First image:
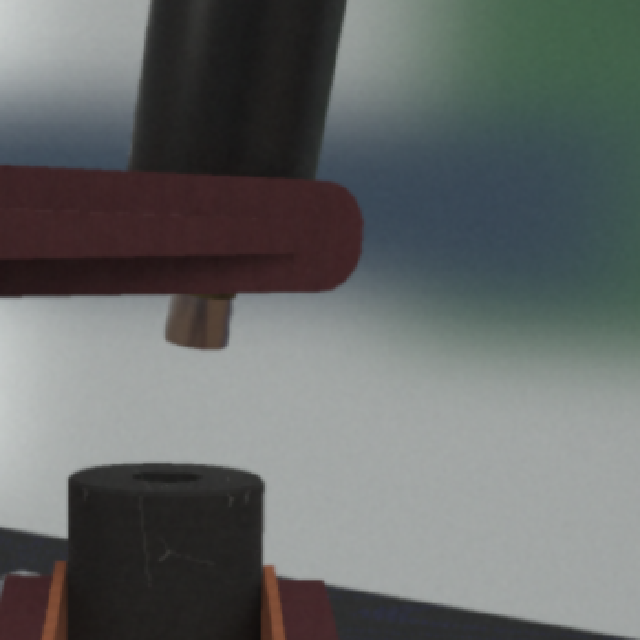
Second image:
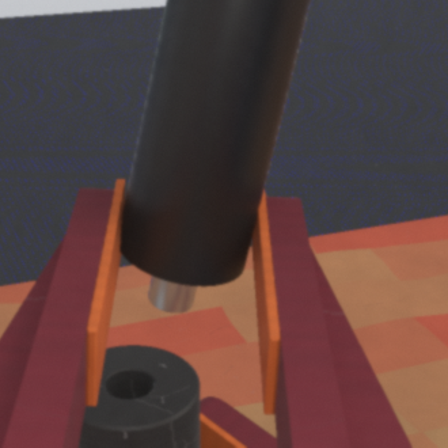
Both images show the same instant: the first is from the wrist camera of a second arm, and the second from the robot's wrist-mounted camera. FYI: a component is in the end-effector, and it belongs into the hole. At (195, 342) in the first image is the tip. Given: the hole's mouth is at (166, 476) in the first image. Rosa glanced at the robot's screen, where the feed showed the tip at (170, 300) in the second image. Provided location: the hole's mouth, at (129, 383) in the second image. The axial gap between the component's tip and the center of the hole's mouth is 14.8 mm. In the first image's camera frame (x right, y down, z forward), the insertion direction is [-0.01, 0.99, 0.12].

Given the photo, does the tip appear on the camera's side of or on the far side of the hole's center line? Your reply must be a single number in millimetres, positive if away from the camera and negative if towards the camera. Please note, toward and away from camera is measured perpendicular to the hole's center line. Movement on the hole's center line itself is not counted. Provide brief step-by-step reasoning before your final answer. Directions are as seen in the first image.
The first image: tip at (195, 342), hole at (166, 476)
The second image: tip at (170, 300), hole at (129, 383)
Let g be the gap along the axis, d the offset away from the first image's camera, and s the offset to the right in the first image
s ≈ 2.8 mm
In the first image it looks 13.8 mm out along the axis: 0.99 g + 0.15 d = 13.8
In the second image it looks 6.1 mm across the axis (right is positive): -0.73 d + 0.68 s = 6.1
Solving: g = 14.8 mm, d = -5.7 mm
So: -5.7
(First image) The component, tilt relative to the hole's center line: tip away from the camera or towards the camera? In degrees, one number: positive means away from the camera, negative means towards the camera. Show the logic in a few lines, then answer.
If it were straight, the component would be seen about 87° from end-on
It's seen about 78° from end-on
Its tail end leans 87 - 78 = 9° towards the camera, so its tip points away from the camera
So: 9
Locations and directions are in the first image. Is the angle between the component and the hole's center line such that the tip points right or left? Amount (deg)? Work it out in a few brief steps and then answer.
Tip at (195, 342)
30 mm back along its center line: (241, 41)
If it were straight, that would be at (200, 41)
The difference has a component of 40.5 px right
At about 10.19 px/mm, that's 40.5 / 10.19 = 4.0 mm
Its tail end leans asin(4.0 / 30) = 8° that way, so its tip points left
So: left, 8°
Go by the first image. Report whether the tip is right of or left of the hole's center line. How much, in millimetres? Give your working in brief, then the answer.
Tip at (195, 342), hole at (166, 476)
Gap along the axis ≈ 14.8 mm
Pushed straight in, it lands at (192, 485)
Its miss has a component of 26.5 px right
Scale that way ≈ 9.49 px/mm
Offset = 26.5 / 9.49 = 2.8 mm
So: right, 2.8 mm
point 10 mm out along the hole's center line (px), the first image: (167, 383)
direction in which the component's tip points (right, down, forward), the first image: [-0.14, 0.95, 0.27]
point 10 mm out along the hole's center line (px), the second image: (128, 324)
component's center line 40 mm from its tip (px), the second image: (228, 41)
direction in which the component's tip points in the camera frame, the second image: [-0.20, 0.94, 0.29]
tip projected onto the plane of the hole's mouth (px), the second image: (170, 389)
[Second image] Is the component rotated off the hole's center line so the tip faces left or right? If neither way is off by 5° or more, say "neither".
left
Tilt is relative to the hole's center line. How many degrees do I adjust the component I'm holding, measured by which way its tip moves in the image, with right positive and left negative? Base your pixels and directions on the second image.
12°
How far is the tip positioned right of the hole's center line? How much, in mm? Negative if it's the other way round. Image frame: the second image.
6.1
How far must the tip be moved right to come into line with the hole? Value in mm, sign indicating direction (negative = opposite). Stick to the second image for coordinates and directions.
-6.1
